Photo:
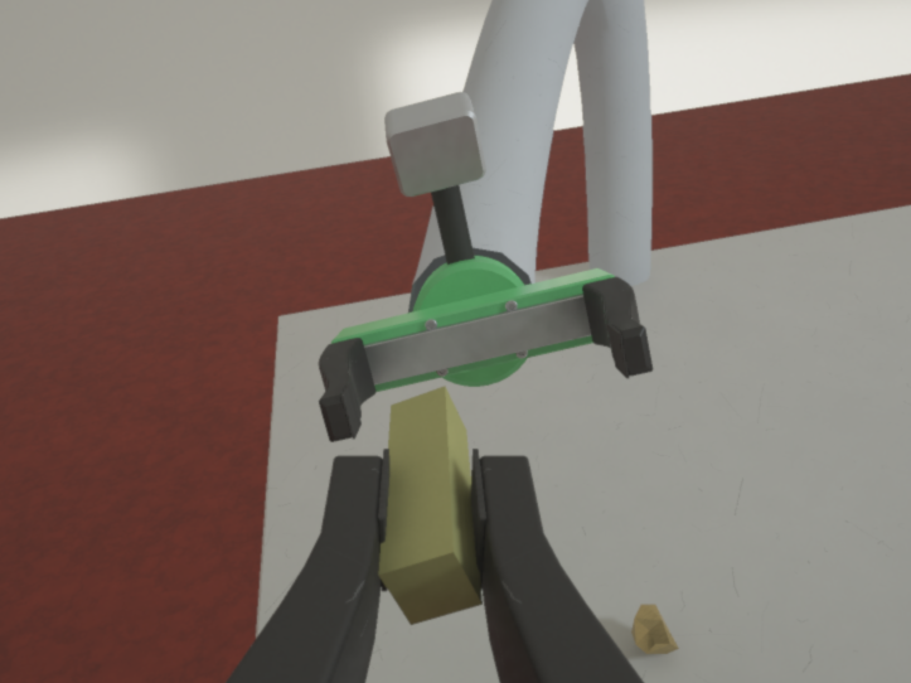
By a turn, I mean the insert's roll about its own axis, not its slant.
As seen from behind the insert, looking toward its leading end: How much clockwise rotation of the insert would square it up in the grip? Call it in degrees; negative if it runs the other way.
23
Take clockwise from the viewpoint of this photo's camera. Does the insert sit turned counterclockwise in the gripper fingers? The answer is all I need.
yes
